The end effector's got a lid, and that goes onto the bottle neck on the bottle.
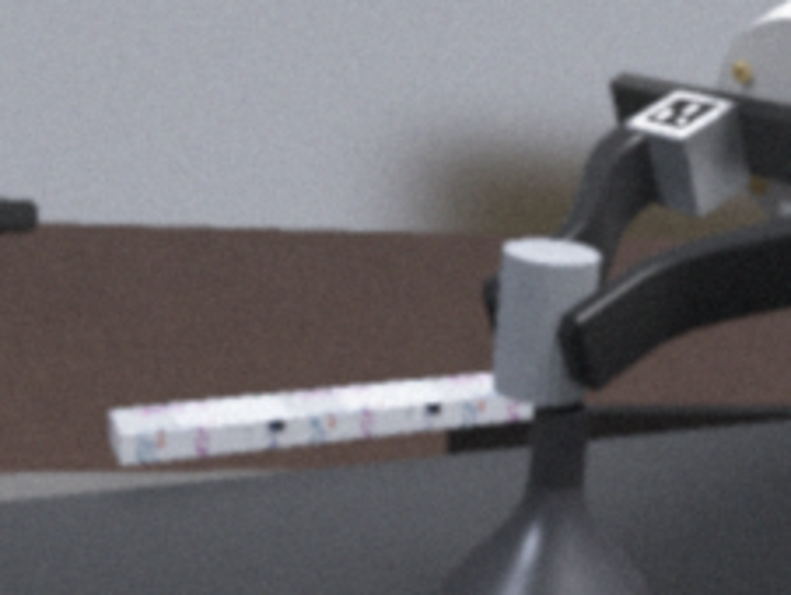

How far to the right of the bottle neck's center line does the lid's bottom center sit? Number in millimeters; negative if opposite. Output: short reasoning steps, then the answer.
Bottom at [538, 388], bottle neck at [562, 405]
Gap along the axis ≈ 2.5 mm
Pushed straight on, it lands at [537, 401]
Its miss has a component of 25.0 px to the left
Scale that way ≈ 5.53 px/mm
Offset = 25.0 / 5.53 = 4.5 mm
So: -4.5
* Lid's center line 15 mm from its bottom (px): [546, 309]
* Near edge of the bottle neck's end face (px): [561, 415]
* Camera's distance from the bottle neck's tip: 22.4 cm
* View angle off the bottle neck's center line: 70 deg
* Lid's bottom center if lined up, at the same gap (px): [563, 391]
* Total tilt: 1 deg
